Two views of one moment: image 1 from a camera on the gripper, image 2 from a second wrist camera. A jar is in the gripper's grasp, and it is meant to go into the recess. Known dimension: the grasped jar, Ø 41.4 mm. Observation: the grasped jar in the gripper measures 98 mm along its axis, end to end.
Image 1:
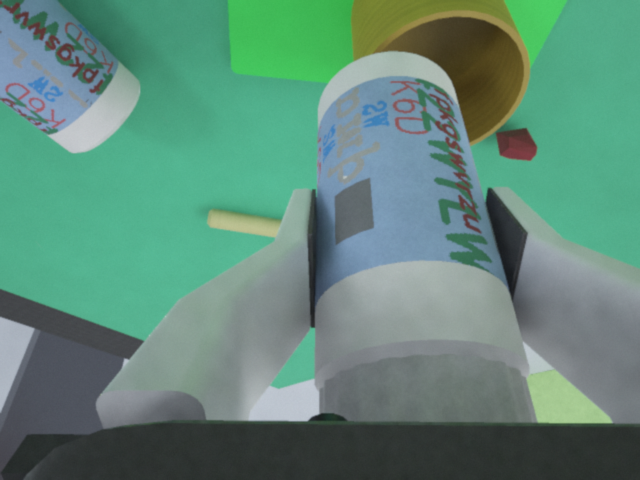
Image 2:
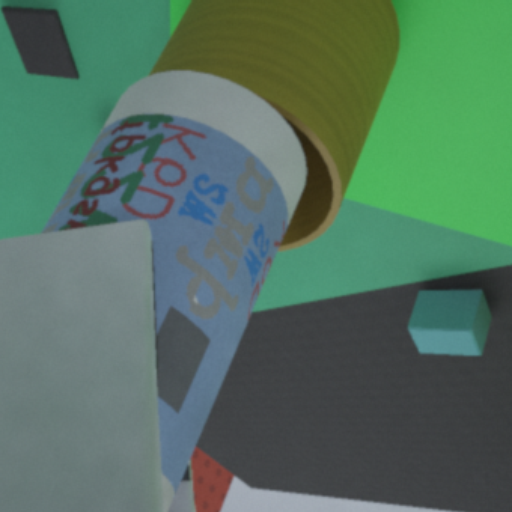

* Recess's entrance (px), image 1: (440, 94)
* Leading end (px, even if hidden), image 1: (385, 110)
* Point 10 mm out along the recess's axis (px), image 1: (445, 114)
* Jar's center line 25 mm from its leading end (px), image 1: (392, 168)
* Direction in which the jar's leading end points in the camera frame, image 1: [0.01, -0.81, 0.59]
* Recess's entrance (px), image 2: (224, 177)
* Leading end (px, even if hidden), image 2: (209, 149)
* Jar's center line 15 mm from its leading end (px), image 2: (181, 204)
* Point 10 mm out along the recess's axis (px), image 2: (208, 209)
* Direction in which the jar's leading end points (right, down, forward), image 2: [0.42, -0.84, 0.36]
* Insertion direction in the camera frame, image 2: [0.42, -0.84, 0.36]
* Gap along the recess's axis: 9.2 mm
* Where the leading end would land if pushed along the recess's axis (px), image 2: (225, 117)
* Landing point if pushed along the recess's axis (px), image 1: (383, 91)

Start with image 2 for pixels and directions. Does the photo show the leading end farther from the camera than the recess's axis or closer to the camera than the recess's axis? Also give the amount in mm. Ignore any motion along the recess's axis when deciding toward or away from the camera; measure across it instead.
17.5 mm closer

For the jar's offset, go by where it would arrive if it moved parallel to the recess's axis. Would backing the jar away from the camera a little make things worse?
No

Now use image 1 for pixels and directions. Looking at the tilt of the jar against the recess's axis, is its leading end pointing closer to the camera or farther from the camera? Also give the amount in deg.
0°

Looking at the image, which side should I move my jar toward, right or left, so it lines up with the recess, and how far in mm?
Right, 17.3 mm

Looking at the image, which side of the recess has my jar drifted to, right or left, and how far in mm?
Left, 17.3 mm
